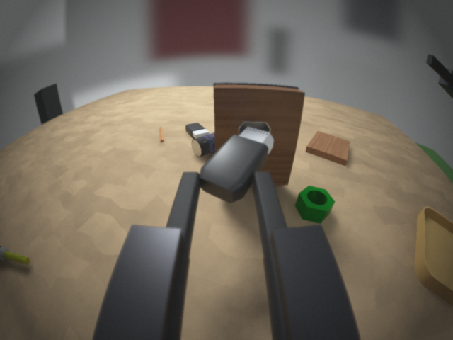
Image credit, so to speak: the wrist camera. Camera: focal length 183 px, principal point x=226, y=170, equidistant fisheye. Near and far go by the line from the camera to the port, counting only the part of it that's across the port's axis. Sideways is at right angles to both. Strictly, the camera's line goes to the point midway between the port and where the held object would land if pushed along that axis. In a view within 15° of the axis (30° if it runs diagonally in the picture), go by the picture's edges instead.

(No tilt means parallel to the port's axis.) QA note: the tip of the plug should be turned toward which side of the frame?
Left
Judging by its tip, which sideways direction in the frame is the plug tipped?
Right
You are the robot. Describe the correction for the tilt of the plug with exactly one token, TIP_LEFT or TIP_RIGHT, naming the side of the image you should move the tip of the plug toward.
TIP_LEFT
